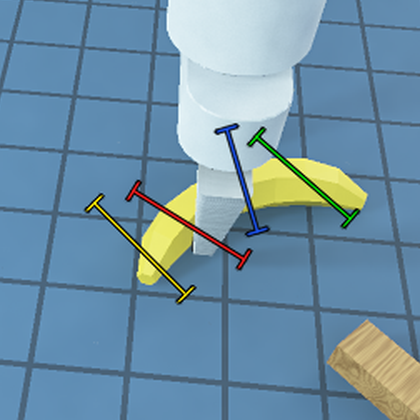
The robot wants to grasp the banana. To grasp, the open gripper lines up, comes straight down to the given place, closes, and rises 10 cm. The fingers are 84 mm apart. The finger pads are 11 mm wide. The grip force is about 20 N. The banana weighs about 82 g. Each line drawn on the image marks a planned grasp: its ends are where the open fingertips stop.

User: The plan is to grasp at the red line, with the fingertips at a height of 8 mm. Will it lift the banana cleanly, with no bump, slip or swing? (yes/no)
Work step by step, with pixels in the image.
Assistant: Open fingertips: (133, 190) and (244, 259)
Way in: clear.
The fingers overlap it by 20 mm from their tips.
Width at the pads: 32 mm
Once gripped, the pads press on it about 5° from head-on.
Weight: about 82 g
Center of mass: (241, 200), 40 mm horizontally from the middle of where it's gripped
The pads can hold that.
Answer: yes
